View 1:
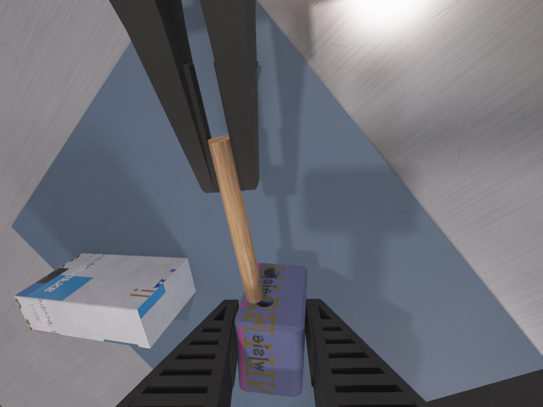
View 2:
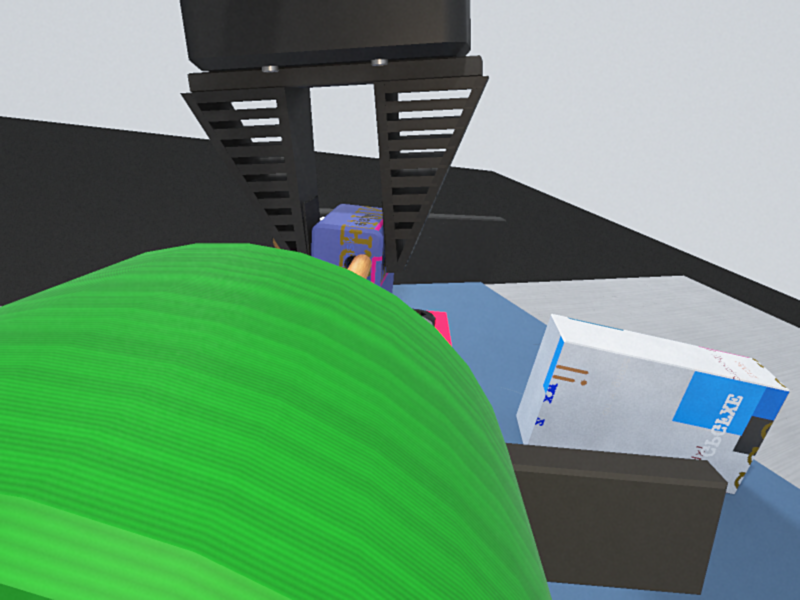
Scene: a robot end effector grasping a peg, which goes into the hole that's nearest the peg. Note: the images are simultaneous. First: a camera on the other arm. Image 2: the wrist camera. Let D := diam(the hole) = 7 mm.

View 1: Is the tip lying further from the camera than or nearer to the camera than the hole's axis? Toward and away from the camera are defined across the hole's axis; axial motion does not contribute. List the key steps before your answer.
View 1: tip at [255, 296], hole at [264, 300]
View 2: tip at [362, 263], hole at [354, 265]
Let g be the gap along the axis, d the offset away from view 1's camera, and s the offset to the right in view 1
s ≈ -3.7 mm
In view 1 it looks 1.6 mm out along the axis: 0.78 g + 0.63 d + 0.01 s = 1.6
In view 2 it looks 1.9 mm across the axis (right is positive): 0.68 d - 0.73 s = 1.9
Solving: g = 3.1 mm, d = -1.2 mm
Final answer: Nearer

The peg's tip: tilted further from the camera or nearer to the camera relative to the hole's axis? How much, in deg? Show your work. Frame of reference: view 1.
If it were straight, the peg would be seen about 52° from end-on
It's seen about 46° from end-on
Its back end leans 52 - 46 = 6° nearer to the camera, so its tip points further from the camera
Final answer: 6° further

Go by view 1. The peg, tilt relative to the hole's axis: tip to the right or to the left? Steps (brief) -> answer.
Tip at [255, 296]
50 mm back along its center line: [227, 174]
If it were straight, that would be at [249, 167]
The difference has a component of 22.0 px to the left
At about 3.27 px/mm, that's 22.0 / 3.27 = 6.7 mm
Its back end leans asin(6.7 / 50) = 8° that way, so its tip points to the right
Final answer: Right

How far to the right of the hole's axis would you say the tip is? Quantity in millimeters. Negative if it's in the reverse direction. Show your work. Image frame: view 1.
Tip at [255, 296], hole at [264, 300]
Gap along the axis ≈ 3.1 mm
Pushed straight in, it lands at [255, 303]
Its miss has a component of 9.7 px to the left
Scale that way ≈ 2.64 px/mm
Offset = 9.7 / 2.64 = 3.7 mm
Final answer: -3.7
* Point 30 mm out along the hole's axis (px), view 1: [263, 230]
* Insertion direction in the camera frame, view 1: [0.01, 0.93, 0.37]
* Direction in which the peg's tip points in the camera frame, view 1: [0.14, 0.87, 0.47]
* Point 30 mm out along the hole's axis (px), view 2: [331, 295]
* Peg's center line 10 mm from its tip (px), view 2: [359, 269]
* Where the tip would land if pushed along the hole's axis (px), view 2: [363, 261]

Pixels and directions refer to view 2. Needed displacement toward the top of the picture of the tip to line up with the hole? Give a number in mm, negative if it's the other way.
-1.6

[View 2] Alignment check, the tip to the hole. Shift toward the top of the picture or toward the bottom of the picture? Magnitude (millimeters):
1.6 mm down
